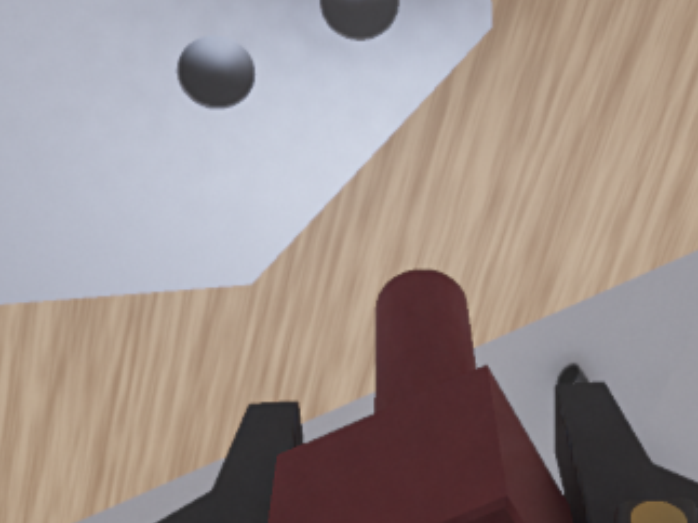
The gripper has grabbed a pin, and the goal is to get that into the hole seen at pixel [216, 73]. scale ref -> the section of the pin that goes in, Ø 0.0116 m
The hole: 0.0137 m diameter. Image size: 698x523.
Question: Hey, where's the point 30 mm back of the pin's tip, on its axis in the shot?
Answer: (432, 473)
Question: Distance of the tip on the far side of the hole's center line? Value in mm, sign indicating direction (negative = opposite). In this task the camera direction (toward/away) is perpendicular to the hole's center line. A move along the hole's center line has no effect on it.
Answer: 7
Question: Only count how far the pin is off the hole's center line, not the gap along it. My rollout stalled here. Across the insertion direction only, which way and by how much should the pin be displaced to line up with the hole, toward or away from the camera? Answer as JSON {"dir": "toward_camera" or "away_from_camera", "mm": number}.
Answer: {"dir": "toward_camera", "mm": 7}
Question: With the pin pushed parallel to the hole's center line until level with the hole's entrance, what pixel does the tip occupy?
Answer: (397, 124)
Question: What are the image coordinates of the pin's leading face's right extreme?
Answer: (467, 312)
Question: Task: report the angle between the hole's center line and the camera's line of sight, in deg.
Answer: 20°
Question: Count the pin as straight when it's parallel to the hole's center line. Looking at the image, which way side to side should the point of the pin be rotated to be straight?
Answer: Left
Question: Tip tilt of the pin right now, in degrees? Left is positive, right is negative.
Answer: -2°
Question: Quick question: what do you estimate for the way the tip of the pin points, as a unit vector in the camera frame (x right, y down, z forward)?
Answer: [-0.02, -0.40, 0.92]
